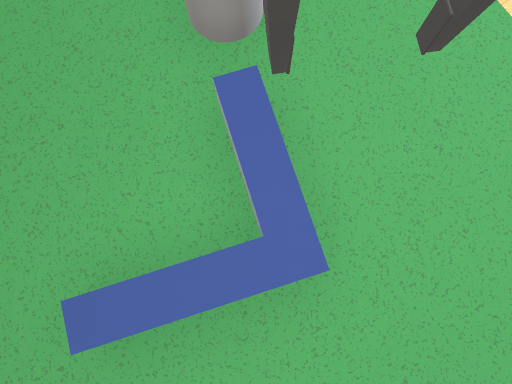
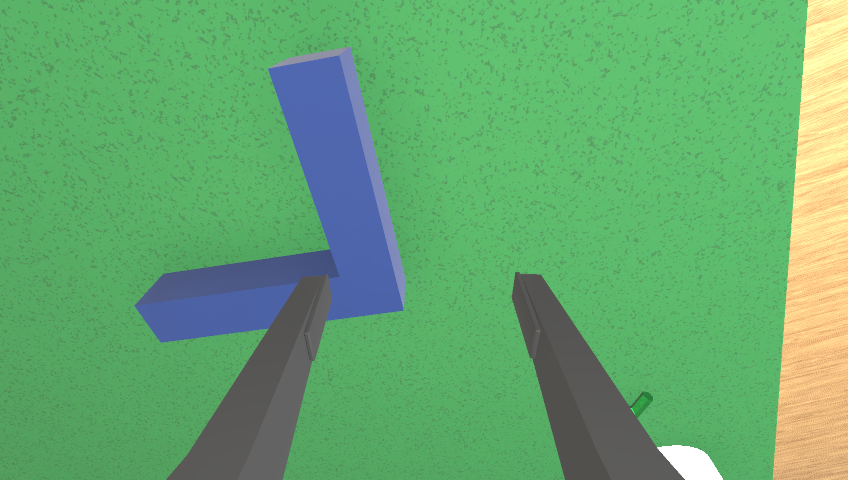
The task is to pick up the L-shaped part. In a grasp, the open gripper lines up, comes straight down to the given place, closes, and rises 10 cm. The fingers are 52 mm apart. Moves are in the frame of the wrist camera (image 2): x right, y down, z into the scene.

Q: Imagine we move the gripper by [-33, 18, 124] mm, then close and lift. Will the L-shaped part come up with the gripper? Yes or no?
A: No
